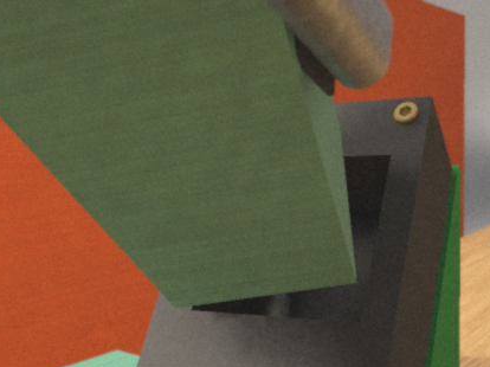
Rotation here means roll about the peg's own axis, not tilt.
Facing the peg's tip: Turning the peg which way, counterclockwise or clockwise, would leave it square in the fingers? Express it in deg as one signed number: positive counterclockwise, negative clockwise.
16
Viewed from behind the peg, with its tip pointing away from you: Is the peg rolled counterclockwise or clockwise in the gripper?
counterclockwise
